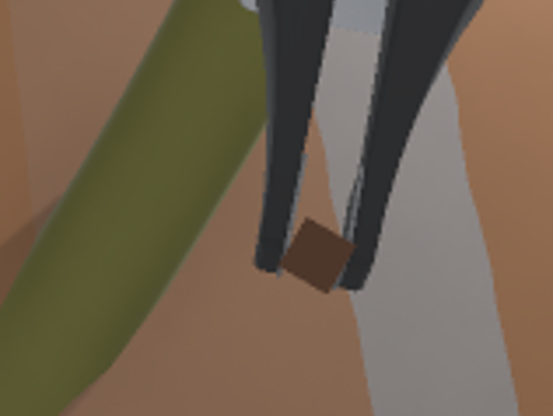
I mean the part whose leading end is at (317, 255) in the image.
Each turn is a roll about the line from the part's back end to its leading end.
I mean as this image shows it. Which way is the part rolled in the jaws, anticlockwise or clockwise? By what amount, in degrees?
Clockwise, 18°
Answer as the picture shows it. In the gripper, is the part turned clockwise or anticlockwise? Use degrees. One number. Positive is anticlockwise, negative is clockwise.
-18
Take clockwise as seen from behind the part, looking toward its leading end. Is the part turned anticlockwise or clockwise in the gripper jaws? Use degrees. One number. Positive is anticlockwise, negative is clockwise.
18
